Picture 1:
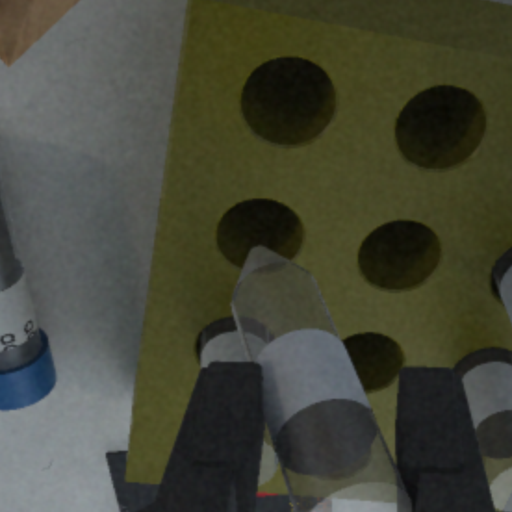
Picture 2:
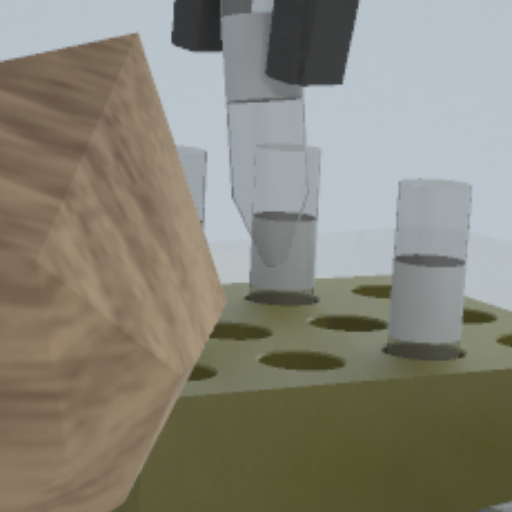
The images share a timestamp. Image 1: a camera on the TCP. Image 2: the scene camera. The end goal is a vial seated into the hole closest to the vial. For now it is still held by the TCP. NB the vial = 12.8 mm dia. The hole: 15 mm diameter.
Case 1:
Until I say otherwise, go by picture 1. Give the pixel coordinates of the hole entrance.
(259, 237)
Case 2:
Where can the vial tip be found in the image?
(258, 254)
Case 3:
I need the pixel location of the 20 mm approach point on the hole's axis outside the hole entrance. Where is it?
(264, 307)
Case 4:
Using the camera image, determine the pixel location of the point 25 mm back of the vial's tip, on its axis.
(297, 359)
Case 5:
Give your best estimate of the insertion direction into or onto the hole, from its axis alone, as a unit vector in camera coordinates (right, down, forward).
[-0.10, -0.62, 0.78]
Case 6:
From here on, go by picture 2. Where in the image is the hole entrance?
(301, 360)
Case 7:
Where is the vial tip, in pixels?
(274, 265)
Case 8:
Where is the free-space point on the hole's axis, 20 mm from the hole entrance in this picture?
(307, 243)
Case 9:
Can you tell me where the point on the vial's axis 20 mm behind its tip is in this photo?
(267, 142)
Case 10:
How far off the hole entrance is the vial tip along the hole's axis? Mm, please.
17 mm
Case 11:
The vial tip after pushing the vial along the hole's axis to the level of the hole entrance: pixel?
(269, 366)
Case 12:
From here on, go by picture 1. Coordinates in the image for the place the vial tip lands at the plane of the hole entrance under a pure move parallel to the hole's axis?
(255, 197)
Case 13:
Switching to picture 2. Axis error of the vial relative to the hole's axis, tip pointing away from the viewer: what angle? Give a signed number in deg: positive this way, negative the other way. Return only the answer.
-8
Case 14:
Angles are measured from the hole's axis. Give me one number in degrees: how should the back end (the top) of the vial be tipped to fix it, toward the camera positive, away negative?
+8°
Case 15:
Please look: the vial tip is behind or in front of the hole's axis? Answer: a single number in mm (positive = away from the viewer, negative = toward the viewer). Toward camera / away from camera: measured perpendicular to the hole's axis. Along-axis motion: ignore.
-6
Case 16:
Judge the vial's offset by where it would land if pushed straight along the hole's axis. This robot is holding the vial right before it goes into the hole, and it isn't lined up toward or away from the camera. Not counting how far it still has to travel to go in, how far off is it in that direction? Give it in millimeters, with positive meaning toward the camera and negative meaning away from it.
+6 mm
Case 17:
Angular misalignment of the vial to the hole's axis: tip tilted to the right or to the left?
Right
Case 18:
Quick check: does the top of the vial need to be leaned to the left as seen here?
No.
